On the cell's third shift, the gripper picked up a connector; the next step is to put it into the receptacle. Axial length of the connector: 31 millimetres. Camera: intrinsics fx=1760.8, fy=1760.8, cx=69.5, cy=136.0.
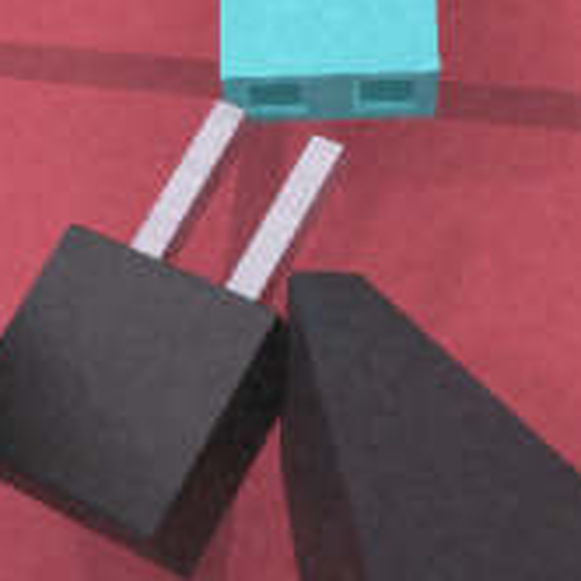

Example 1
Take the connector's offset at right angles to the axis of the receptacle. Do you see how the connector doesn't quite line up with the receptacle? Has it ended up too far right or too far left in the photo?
It's ended up too far left.
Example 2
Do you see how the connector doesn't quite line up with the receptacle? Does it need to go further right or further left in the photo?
It needs to go further right.
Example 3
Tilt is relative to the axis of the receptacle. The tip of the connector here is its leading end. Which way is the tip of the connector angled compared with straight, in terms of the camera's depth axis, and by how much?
Toward the camera, 2°
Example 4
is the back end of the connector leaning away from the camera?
yes
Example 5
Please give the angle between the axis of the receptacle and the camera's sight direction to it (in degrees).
63 degrees
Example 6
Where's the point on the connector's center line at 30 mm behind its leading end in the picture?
(71, 493)
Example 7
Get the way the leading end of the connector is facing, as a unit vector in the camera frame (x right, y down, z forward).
[0.51, -0.81, 0.29]
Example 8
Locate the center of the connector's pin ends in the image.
(283, 130)
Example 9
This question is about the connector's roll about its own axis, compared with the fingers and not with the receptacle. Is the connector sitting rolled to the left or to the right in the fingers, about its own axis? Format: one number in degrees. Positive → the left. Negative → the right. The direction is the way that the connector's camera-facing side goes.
20
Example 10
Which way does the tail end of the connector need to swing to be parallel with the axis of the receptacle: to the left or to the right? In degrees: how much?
Right, 29 degrees
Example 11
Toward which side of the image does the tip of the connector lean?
Right
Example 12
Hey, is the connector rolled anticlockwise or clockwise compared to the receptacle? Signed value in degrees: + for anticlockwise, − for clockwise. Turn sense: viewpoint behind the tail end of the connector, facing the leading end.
12
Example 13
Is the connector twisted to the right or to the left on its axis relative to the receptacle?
Left
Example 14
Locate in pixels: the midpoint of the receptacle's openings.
(329, 97)
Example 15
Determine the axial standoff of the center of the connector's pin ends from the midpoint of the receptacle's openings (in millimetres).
2.7 mm
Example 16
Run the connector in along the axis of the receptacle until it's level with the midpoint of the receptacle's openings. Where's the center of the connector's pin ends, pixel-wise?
(282, 97)
